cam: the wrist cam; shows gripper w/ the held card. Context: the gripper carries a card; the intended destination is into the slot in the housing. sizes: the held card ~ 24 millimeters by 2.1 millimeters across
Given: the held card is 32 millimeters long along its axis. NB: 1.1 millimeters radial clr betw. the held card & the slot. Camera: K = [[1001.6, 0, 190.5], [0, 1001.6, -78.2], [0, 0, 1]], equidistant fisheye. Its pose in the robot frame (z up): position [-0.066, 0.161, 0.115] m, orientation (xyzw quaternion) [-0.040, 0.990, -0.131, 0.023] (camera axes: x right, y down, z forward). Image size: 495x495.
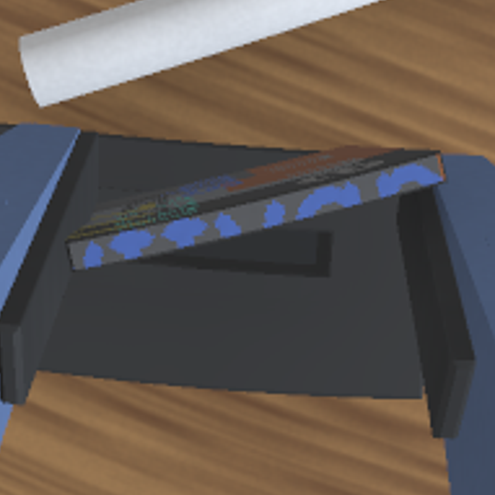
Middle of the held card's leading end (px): (224, 186)
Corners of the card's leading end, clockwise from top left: (95, 203), (346, 145), (351, 166), (100, 225)
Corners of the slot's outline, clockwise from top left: (65, 210), (330, 232), (326, 274), (61, 252)
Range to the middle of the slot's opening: 9.9 cm
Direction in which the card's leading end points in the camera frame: [-0.03, 0.21, 0.98]
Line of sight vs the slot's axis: 4 degrees
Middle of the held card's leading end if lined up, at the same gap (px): (193, 247)
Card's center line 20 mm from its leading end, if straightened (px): (224, 186)
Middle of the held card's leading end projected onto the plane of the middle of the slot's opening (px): (224, 186)

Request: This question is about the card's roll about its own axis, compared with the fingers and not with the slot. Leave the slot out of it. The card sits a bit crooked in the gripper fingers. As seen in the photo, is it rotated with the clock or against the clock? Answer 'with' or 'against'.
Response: against

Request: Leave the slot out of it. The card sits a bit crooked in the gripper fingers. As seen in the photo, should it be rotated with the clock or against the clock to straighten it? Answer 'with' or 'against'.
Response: with

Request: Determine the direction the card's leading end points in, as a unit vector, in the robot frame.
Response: [0.07, -0.05, -1.00]

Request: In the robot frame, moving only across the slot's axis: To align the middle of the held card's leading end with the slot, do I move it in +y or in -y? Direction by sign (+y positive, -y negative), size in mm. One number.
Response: 6.0

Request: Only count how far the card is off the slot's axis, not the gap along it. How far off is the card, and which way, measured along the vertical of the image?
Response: 5.8 mm toward the top

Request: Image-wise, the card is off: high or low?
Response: High

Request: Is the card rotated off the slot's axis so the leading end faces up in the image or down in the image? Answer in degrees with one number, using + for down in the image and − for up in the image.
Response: -3

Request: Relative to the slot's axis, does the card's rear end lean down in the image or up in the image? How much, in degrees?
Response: 3 degrees down

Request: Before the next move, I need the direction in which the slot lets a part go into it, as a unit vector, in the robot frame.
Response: [0.00, 0.00, -1.00]

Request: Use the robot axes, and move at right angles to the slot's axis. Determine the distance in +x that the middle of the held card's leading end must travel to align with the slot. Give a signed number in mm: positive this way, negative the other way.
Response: 2.4

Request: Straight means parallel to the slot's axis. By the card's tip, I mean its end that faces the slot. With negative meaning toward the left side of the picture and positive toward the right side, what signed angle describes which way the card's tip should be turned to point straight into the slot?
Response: +4°

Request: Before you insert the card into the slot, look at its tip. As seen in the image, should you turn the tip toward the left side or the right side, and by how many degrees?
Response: The right side, 4 degrees

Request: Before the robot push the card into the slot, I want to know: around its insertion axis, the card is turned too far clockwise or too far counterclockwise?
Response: Too far counterclockwise

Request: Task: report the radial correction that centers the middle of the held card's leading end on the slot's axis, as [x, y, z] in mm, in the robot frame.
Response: [2.4, 6.0, 0.0]
